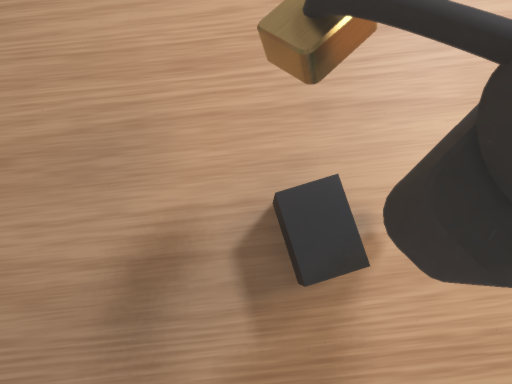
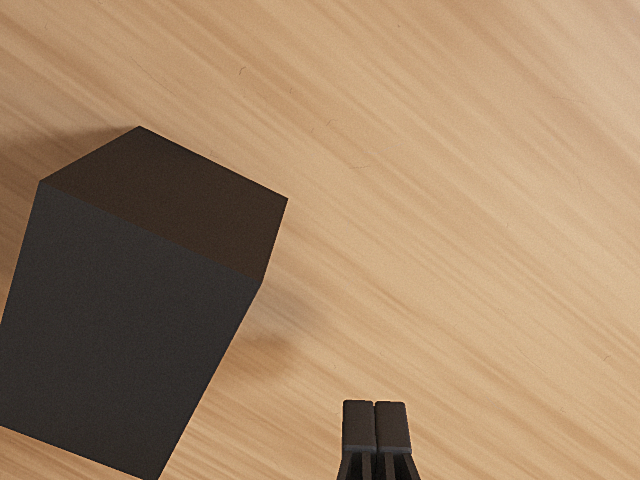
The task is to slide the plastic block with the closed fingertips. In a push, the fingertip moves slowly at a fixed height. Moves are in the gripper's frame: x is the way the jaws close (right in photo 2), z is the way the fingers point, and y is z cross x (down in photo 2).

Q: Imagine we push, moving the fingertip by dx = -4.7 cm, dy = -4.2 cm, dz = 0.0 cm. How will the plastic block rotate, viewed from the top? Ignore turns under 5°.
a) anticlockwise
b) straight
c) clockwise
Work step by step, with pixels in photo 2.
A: The push goes from [372, 423] to [188, 288].
In photo 2, it goes mostly left.
The center of mass is at [147, 296]. Projected to the push's height, it's at [131, 319].
The push's line passes above the center of mass.
Pushing left, above the center of mass, turns it counterclockwise.
Answer: a

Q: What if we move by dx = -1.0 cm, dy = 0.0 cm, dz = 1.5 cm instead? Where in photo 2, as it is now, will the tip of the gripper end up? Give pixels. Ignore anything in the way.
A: [337, 385]

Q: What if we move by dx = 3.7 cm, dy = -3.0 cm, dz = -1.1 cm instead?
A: [541, 365]
